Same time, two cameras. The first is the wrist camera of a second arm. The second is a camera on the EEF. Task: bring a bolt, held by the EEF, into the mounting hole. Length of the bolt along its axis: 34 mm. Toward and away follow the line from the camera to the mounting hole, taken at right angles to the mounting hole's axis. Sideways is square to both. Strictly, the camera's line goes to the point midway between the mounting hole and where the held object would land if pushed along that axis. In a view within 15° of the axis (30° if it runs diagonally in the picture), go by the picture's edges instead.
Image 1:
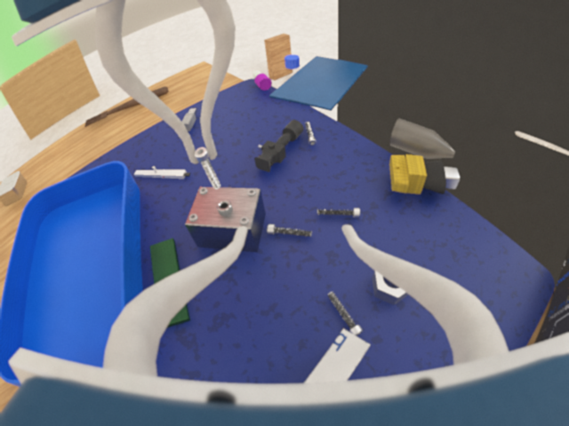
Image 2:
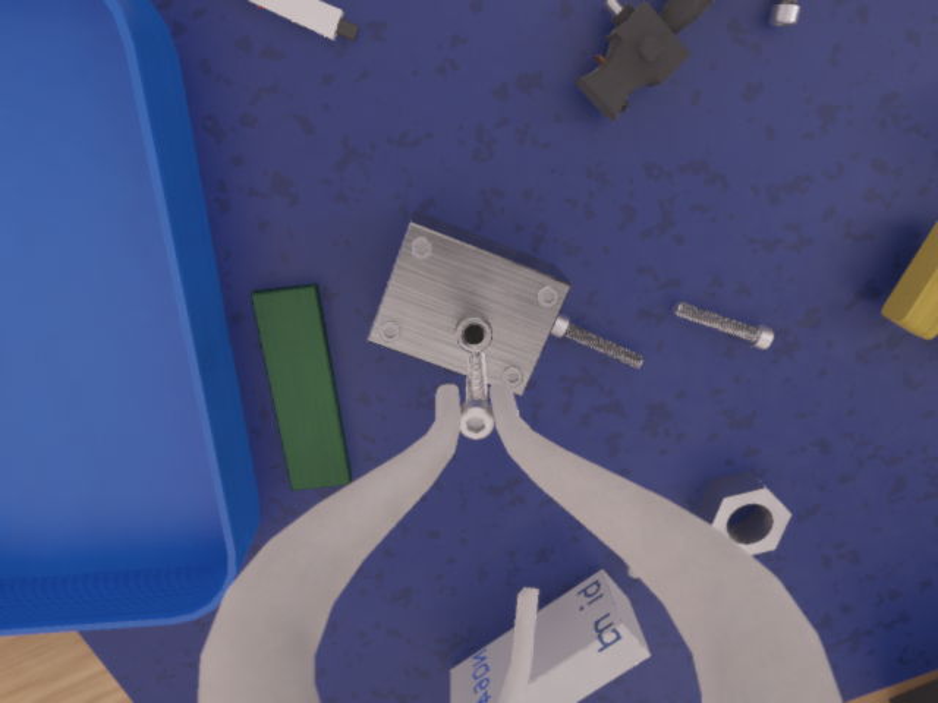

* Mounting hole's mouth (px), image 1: (223, 204)
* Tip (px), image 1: (217, 186)
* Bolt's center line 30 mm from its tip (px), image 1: (202, 156)
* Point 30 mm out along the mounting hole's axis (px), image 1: (213, 174)
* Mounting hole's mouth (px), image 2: (474, 335)
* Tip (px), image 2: (477, 358)
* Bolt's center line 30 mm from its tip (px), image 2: (475, 415)
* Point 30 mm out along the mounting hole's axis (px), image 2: (480, 370)
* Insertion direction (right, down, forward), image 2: [-0.01, -0.31, 0.95]
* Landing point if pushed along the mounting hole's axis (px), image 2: (474, 337)
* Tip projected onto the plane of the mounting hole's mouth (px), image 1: (223, 205)
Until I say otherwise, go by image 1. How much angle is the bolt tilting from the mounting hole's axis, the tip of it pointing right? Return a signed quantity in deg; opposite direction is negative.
4.5
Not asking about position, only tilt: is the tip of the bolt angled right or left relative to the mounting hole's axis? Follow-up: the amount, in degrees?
Right, 4.5 deg
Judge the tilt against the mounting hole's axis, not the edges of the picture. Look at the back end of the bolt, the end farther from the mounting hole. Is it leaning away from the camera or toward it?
Toward it
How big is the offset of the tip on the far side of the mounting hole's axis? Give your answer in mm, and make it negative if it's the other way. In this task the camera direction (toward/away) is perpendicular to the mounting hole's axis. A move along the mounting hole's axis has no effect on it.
-0.4
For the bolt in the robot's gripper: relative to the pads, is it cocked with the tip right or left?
Right
